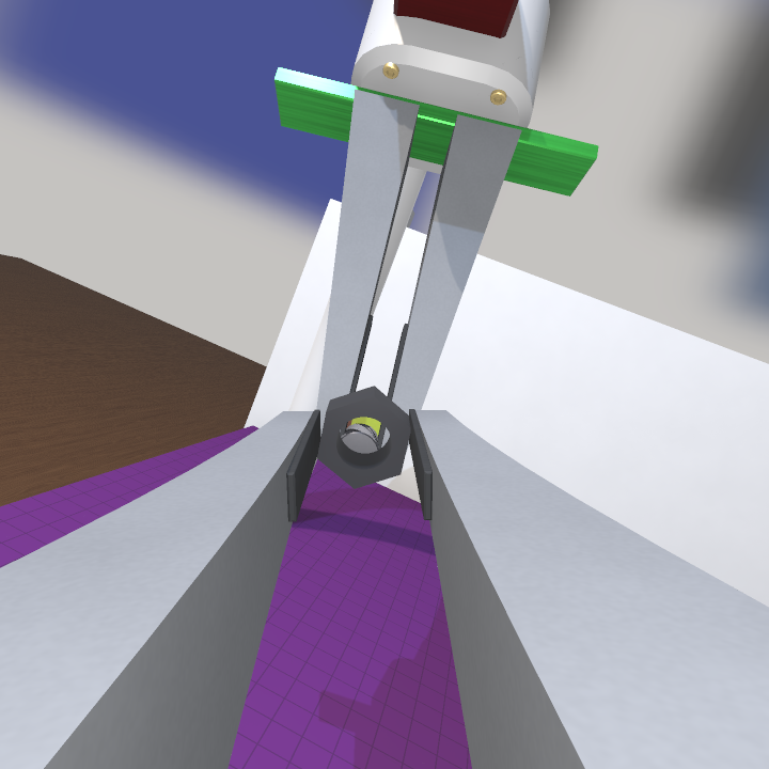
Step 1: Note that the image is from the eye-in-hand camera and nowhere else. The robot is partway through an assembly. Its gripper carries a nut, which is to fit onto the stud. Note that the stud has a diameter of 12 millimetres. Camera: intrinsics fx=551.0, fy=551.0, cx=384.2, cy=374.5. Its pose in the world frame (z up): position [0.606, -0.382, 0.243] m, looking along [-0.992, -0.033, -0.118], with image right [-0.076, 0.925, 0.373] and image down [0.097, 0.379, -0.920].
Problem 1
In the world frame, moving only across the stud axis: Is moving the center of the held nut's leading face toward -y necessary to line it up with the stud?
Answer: No
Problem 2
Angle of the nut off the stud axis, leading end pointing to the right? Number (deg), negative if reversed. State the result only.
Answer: 0
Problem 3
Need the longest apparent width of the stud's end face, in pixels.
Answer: 44 px
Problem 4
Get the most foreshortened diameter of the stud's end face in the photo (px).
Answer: 44 px
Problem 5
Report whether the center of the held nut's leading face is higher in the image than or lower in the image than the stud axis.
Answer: Higher
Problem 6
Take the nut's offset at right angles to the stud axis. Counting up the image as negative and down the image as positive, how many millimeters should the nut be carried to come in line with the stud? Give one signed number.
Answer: +7.4 mm
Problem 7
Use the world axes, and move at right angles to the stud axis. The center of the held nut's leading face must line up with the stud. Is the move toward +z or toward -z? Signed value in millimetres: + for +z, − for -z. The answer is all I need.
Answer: -7.6
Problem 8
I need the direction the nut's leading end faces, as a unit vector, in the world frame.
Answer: [-0.99, -0.13, 0.08]
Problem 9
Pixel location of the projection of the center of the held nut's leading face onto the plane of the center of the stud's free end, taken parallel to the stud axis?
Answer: (365, 425)
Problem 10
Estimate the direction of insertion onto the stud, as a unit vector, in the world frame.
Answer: [-0.99, -0.05, -0.13]
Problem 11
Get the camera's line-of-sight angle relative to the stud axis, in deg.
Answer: 8 deg
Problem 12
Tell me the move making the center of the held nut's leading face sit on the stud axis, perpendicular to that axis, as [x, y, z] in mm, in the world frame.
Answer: [1.0, 0.7, -7.6]
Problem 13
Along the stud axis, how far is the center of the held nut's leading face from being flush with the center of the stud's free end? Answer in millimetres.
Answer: Unclear when looking along the axis: roughly 6 to 22 mm. A look from the side would help.
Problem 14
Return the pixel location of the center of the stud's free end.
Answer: (356, 454)
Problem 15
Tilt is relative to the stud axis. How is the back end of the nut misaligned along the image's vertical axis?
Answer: Tilted down
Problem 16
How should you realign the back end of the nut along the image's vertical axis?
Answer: Tilt it up
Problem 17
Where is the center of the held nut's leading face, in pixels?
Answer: (365, 429)
